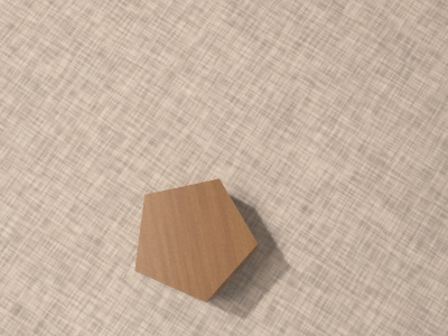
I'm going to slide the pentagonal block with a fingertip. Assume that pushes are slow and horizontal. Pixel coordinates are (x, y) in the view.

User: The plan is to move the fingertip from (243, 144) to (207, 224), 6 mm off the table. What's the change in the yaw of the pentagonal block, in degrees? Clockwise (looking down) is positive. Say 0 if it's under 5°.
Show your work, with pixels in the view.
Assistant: In the view, it goes mostly down.
The center of mass is at (197, 240).
The push's line passes through the center of mass.
Pushing down, through the center of mass, slides it with almost no turn.
Answer: 0
